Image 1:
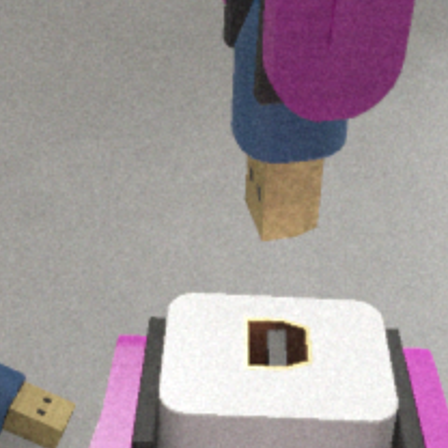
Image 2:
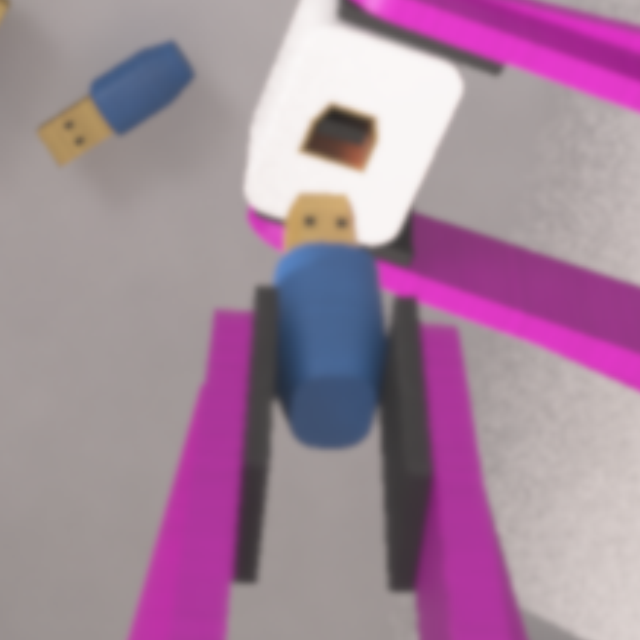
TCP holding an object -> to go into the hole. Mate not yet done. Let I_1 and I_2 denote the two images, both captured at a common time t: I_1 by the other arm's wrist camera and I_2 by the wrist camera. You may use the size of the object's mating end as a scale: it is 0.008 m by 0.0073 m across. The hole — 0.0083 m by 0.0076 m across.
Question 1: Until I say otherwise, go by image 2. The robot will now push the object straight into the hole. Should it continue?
No. Swing the object's back end 2° left and 2° toward the camera, pivoting on its tip. Roll it 15° clockwise, as seen from its back end. Move the object 0.28 cm right. Then push it straight in.
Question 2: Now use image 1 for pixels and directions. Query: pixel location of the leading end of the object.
(281,217)
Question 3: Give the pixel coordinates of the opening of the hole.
(277,343)
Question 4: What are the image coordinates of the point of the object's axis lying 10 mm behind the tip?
(286,150)
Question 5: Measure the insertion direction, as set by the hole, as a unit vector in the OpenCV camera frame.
[-0.07, 0.91, 0.40]
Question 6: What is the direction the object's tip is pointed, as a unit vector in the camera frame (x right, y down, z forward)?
[-0.05, 0.89, 0.45]
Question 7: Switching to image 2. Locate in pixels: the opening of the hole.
(342,136)
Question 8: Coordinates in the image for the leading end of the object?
(320,216)
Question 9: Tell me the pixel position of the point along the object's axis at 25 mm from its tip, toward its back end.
(330,379)
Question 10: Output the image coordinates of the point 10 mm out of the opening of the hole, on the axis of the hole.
(343,181)
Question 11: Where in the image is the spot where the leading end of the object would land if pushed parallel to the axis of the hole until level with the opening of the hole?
(320,135)
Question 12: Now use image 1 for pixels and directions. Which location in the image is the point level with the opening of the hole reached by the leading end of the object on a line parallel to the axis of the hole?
(271,328)
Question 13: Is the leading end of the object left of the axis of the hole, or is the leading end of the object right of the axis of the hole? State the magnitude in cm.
Left, 0.10 cm
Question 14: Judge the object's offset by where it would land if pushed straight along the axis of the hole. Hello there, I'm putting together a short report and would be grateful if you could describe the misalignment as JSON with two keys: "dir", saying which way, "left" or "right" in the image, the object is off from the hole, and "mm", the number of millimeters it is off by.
{"dir": "left", "mm": 1.0}
